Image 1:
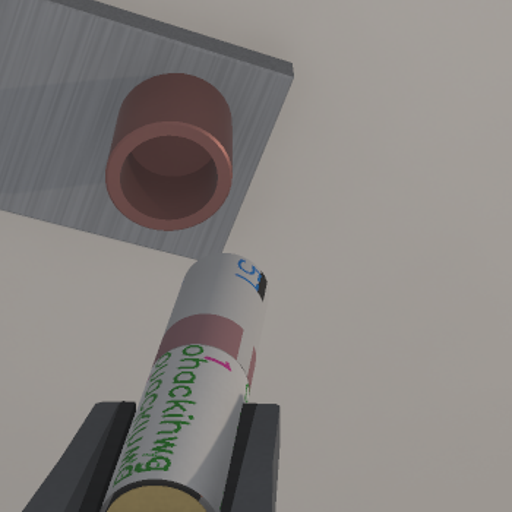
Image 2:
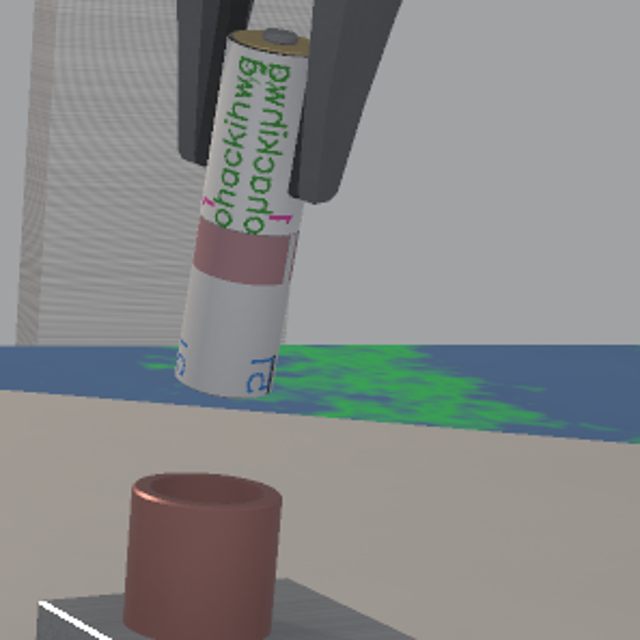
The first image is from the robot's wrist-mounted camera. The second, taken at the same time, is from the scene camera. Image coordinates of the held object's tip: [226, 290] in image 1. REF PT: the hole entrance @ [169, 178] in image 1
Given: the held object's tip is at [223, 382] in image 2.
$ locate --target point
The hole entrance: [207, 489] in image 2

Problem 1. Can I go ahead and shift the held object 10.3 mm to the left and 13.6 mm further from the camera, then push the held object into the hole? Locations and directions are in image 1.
Not yet. That move goes the wrong way. Tilt the held object's tail end 9° to the right and 3° further from the camera, pivoting on its tip. Move the held object 10.3 mm to the left and 13.6 mm nearer to the camera. Then push it straight in.
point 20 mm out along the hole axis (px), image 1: [161, 246]
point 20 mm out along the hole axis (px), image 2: [218, 348]
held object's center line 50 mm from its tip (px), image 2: [279, 41]
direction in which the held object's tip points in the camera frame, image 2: [-0.15, 0.90, 0.40]
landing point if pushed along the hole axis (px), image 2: [216, 463]
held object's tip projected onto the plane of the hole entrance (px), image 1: [226, 247]
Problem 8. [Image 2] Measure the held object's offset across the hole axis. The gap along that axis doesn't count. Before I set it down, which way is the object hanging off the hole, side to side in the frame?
Right
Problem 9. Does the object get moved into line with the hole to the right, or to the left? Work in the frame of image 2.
left
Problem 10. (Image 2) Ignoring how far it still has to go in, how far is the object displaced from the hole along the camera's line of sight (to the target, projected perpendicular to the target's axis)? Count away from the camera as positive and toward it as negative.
+17.0 mm
